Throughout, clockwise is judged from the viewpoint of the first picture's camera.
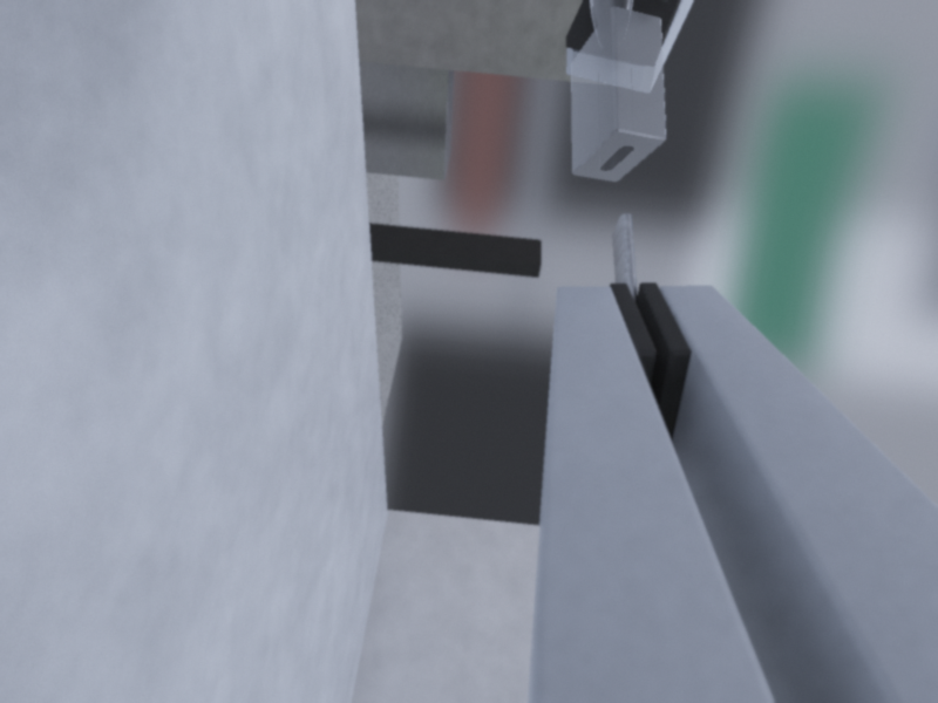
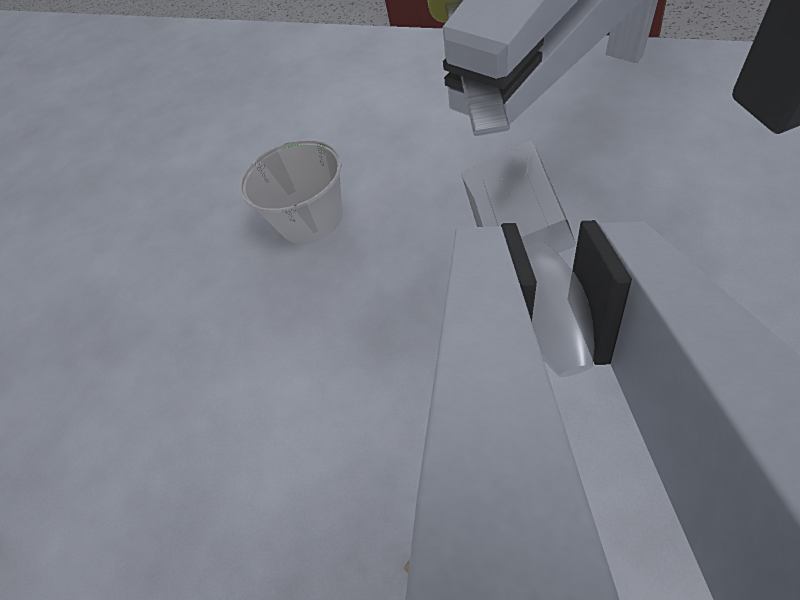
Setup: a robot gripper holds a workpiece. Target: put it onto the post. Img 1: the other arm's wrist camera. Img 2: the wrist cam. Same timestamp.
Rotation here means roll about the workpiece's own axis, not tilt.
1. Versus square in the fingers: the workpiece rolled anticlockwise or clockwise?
Clockwise
